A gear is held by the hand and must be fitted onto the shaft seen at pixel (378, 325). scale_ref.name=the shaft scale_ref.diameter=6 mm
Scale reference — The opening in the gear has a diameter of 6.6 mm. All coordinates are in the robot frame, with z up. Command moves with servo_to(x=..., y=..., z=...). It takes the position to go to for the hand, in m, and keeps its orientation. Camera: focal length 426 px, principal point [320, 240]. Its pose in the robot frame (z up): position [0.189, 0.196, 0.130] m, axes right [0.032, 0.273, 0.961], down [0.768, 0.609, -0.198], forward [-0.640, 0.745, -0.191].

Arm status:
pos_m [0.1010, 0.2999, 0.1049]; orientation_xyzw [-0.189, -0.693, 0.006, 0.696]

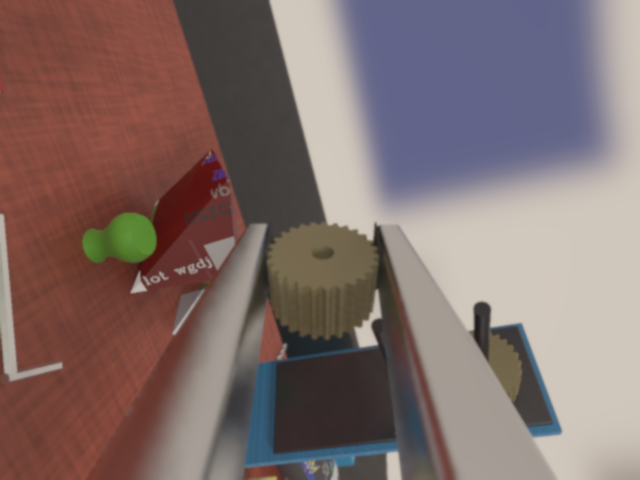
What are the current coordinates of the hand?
[0.1010, 0.2999, 0.1049]

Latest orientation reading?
[-0.189, -0.693, 0.006, 0.696]
